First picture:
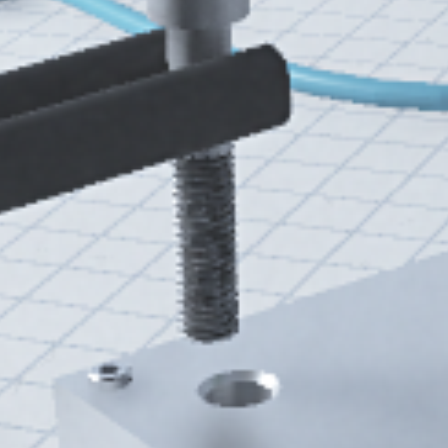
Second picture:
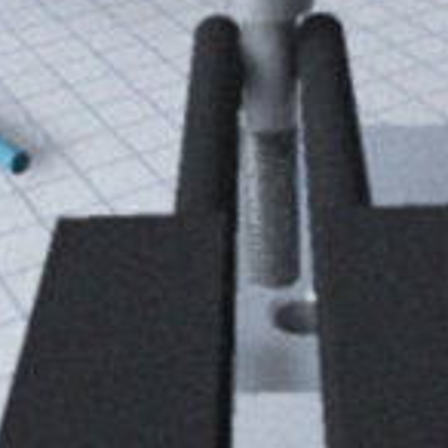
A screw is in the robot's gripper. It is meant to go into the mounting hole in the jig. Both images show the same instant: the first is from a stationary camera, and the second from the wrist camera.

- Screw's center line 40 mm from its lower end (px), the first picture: [198, 27]
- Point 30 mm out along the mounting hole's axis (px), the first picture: [223, 165]
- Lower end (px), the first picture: [208, 332]
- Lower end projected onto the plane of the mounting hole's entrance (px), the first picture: [212, 380]
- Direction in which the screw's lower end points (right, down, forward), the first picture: [0.04, 0.94, 0.33]
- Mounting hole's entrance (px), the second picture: [302, 311]
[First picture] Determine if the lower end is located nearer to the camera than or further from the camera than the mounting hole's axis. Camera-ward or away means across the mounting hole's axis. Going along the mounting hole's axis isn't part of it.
Further
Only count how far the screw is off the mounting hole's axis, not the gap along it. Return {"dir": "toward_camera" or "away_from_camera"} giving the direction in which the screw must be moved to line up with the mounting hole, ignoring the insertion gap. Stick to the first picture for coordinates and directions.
{"dir": "toward_camera"}
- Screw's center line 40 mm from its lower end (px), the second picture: [269, 16]
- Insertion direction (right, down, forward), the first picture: [0.07, 0.93, 0.35]
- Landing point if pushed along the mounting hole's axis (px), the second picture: [274, 318]
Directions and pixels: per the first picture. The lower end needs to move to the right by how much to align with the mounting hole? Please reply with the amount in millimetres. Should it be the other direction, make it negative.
3.3
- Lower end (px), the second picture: [273, 277]
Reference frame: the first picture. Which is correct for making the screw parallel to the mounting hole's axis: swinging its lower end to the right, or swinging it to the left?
Right
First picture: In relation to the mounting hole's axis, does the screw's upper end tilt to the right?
Yes
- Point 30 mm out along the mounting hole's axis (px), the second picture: [299, 127]
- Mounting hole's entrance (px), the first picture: [238, 388]
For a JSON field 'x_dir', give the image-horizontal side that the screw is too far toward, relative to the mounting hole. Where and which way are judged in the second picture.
left
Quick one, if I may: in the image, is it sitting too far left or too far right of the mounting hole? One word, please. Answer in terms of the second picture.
left
